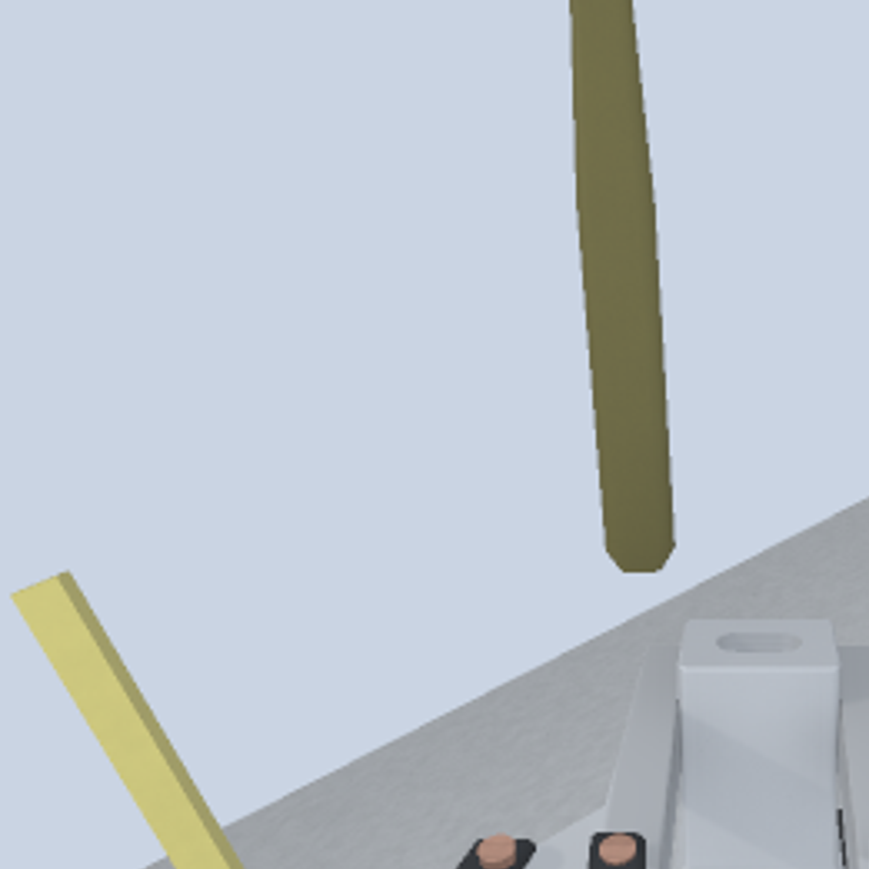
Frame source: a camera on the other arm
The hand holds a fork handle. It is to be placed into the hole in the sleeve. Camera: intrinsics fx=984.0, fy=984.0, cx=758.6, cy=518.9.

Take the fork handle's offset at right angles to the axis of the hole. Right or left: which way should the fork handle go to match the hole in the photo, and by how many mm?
Right, 19.3 mm
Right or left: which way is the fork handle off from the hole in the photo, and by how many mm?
Left, 19.3 mm
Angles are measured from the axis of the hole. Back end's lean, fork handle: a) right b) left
b
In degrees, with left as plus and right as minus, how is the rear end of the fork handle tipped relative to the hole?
+1.6°
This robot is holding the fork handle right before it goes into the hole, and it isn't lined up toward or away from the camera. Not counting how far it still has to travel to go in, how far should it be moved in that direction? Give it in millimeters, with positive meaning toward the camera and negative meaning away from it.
+18.0 mm
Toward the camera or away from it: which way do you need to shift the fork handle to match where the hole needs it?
Toward
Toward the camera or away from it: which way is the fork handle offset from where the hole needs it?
Away
